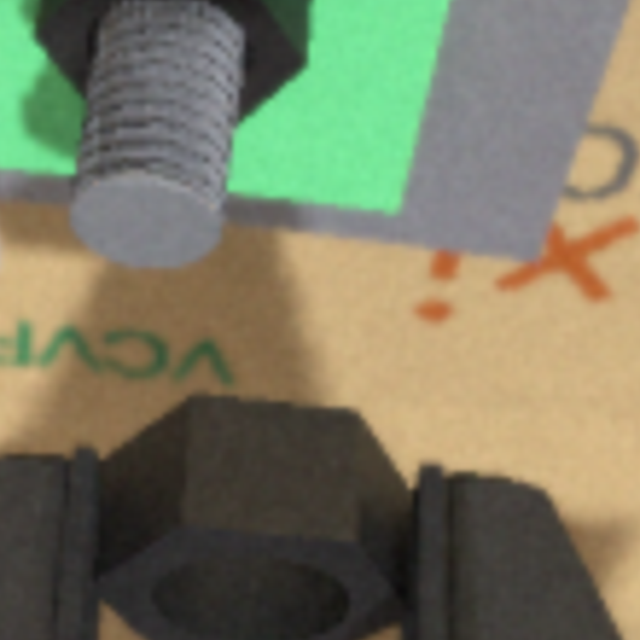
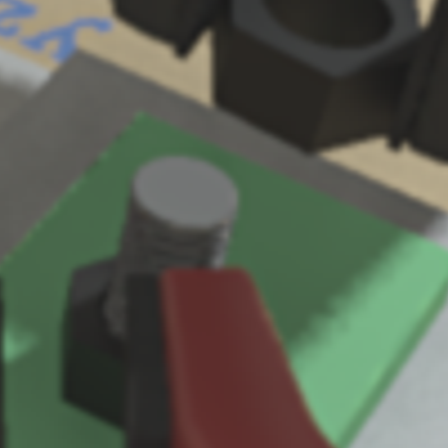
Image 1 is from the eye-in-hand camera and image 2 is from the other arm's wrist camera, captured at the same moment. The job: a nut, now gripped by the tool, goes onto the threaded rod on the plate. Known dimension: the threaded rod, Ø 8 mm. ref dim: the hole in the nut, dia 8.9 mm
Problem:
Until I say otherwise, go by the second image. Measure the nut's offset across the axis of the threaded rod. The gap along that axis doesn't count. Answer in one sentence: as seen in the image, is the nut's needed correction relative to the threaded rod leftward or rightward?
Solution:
Its needed correction is leftward.

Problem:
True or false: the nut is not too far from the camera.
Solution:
True

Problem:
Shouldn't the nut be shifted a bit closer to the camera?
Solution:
No

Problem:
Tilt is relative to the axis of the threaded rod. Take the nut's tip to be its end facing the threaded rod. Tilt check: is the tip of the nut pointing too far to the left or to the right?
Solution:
left

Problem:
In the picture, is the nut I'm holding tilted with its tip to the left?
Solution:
Yes

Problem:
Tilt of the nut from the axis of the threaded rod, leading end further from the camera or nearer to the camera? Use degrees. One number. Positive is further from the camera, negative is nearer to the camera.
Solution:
-1

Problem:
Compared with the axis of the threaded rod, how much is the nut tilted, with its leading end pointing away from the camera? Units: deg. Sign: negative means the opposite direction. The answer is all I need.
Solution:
-1
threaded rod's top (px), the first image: (144, 226)
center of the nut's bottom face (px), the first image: (257, 471)
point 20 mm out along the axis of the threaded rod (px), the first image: (94, 588)
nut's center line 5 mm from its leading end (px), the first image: (252, 566)
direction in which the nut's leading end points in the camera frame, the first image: [0.07, -0.89, 0.46]
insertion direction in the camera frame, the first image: [0.12, -0.90, 0.43]
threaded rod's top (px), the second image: (185, 190)
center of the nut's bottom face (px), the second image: (302, 88)
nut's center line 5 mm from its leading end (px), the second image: (321, 28)
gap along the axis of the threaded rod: 12.9 mm
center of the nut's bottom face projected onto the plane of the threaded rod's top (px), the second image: (267, 232)
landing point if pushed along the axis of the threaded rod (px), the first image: (278, 247)

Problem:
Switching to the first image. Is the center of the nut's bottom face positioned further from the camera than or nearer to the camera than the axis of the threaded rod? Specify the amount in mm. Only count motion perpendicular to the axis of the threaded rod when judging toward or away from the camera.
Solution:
further, 0.4 mm

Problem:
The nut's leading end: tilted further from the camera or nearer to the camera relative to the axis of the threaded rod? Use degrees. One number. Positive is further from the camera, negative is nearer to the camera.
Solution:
+2

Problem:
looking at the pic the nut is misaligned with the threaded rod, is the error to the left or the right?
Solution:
to the right

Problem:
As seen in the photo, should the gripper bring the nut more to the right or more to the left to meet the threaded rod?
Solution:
It should bring it more to the left.
